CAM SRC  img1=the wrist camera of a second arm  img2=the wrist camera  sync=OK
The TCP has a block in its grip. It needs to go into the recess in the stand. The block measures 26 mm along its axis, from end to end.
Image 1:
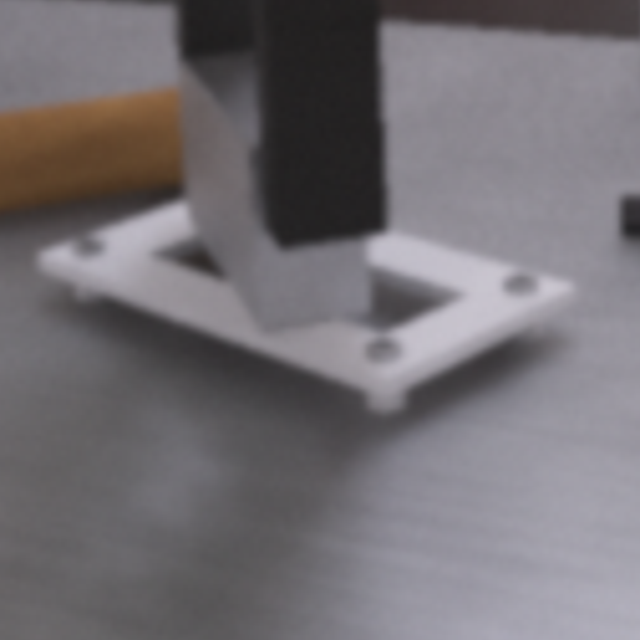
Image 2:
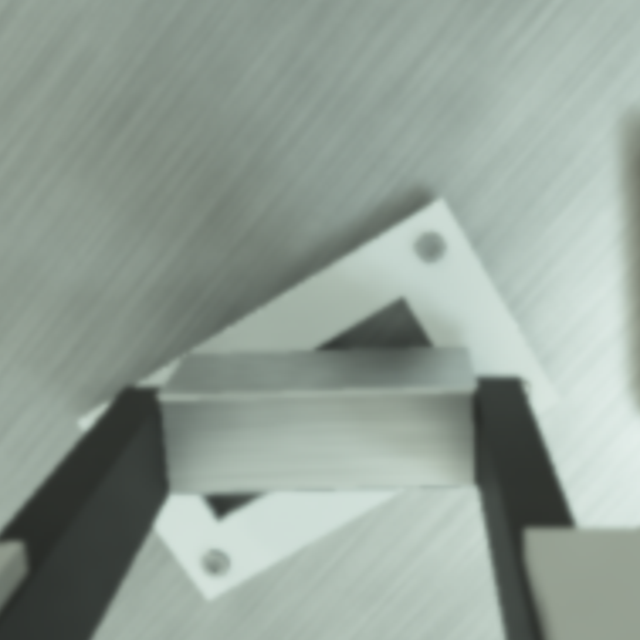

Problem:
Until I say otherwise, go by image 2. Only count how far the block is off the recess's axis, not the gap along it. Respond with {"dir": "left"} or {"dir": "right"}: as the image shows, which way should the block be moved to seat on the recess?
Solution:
{"dir": "left"}
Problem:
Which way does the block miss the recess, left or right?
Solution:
right
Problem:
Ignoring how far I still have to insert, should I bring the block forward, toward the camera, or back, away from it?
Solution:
I should bring it back.
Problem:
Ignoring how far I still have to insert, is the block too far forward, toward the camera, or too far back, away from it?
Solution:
It's too far forward.
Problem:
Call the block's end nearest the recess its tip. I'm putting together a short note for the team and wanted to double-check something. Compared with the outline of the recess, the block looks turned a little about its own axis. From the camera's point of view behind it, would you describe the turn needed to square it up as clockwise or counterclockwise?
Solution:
Counterclockwise
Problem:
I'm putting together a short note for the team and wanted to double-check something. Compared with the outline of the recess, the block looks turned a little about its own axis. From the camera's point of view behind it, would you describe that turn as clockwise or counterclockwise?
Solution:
Clockwise
